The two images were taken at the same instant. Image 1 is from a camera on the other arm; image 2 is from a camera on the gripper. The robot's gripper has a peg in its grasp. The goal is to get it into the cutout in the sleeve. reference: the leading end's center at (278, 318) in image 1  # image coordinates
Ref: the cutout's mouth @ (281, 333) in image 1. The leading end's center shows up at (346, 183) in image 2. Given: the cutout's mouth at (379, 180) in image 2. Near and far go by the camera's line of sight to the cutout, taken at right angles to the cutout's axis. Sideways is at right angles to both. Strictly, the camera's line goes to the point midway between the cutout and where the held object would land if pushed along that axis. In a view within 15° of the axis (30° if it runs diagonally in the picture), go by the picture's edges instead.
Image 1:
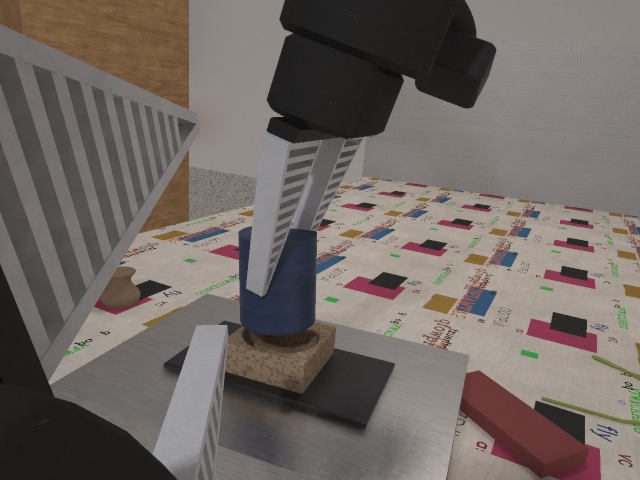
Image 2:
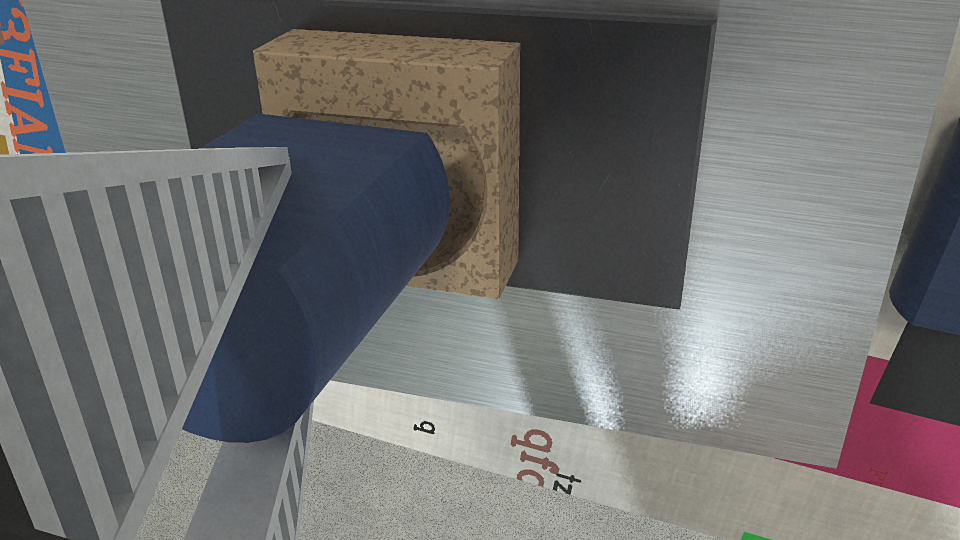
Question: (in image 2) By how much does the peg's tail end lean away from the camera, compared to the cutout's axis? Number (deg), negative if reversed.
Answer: 2

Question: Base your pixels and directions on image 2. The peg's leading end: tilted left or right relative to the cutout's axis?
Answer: right

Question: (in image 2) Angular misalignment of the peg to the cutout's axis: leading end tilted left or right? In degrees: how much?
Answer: right, 2°
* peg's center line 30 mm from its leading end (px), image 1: (278, 266)
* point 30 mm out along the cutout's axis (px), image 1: (284, 282)
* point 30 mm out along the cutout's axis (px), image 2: (310, 255)
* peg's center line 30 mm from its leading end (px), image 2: (256, 260)
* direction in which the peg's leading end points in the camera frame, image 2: [0.33, -0.48, 0.81]
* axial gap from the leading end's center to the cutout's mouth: 7.2 mm
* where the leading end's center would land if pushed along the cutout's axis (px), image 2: (361, 167)
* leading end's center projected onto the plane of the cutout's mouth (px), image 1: (277, 330)

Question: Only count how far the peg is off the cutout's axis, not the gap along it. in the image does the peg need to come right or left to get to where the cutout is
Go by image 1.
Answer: right

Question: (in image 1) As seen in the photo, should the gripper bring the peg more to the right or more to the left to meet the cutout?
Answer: It should bring it more to the right.

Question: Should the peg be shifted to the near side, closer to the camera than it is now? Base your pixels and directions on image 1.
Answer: Yes

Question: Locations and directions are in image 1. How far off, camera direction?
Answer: 3.6 mm too far from the camera.

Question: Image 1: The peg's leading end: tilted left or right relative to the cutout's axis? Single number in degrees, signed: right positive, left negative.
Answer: 3

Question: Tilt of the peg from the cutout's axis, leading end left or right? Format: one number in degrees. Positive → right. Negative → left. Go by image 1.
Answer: 3
